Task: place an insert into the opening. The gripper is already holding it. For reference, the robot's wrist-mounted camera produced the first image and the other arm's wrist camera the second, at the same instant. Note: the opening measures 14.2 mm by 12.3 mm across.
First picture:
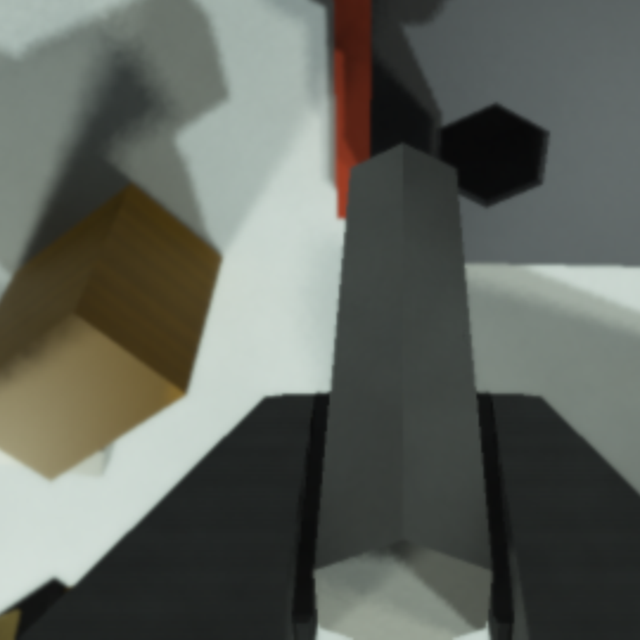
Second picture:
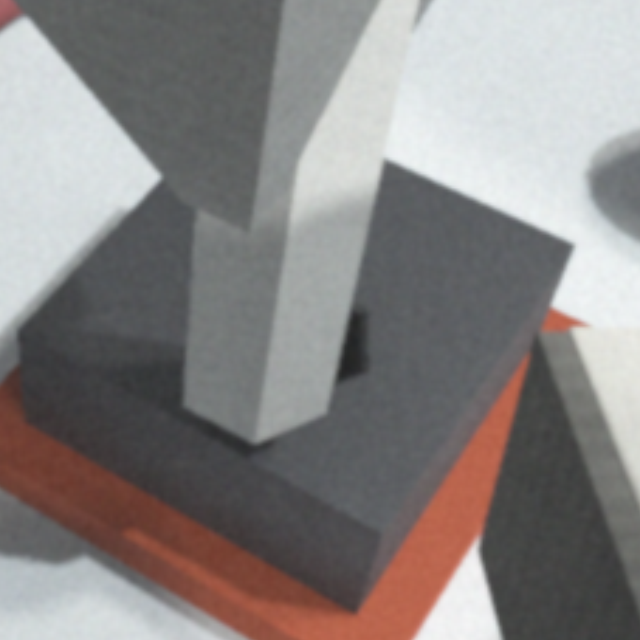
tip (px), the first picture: (402, 193)
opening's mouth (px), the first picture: (490, 157)
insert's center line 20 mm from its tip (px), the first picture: (402, 321)
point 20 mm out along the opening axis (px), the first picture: (508, 271)
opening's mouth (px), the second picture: (296, 334)
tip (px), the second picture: (254, 377)
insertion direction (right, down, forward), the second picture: [0.00, 0.58, 0.81]
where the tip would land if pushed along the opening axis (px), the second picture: (249, 416)
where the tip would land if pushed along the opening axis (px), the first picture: (402, 163)

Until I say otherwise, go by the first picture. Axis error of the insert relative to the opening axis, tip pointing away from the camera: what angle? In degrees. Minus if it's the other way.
0

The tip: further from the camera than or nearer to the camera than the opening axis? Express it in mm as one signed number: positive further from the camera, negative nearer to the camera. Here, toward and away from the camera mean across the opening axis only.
0.1

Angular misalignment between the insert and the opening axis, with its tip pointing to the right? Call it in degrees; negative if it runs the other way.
0

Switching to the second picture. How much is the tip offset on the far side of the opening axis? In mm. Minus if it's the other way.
-10.2
